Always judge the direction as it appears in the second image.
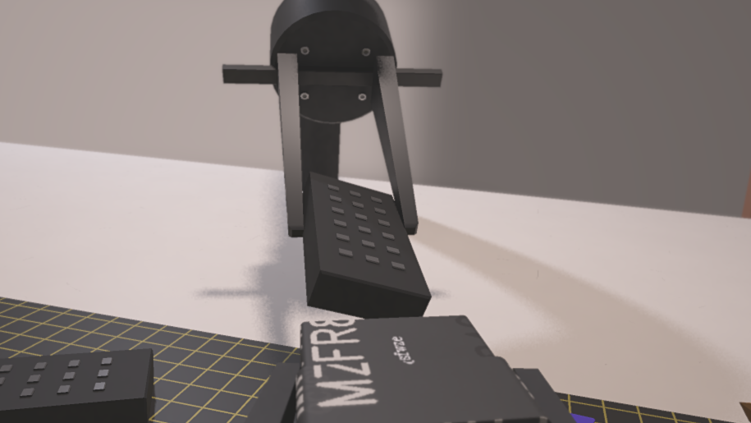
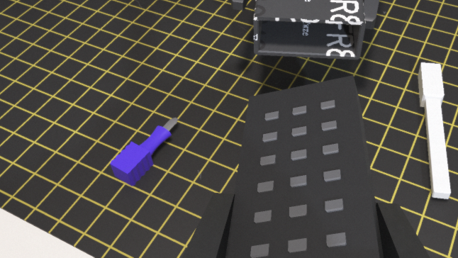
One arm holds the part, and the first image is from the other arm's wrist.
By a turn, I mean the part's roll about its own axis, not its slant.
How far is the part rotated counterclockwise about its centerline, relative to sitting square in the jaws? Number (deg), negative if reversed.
17
